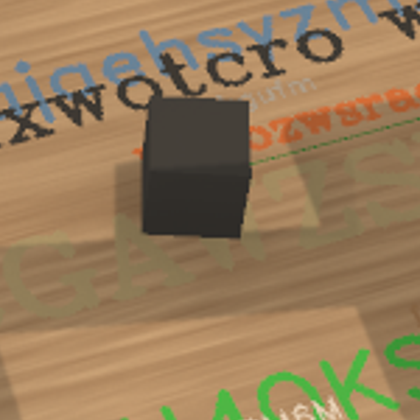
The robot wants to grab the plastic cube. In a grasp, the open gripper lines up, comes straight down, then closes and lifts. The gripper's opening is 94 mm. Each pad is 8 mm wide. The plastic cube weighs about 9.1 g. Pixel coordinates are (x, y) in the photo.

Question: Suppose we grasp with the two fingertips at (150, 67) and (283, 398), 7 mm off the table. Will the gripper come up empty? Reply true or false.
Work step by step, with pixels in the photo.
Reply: Way in: clear.
The fingers overlap it by 14 mm from their tips.
Width at the pads: 22 mm
Once gripped, the pads press on it about 5° from head-on.
Weight: about 9.1 g
Center of mass: (194, 167), 1 mm horizontally from the middle of where it's gripped
The pads can hold that.
Answer: false
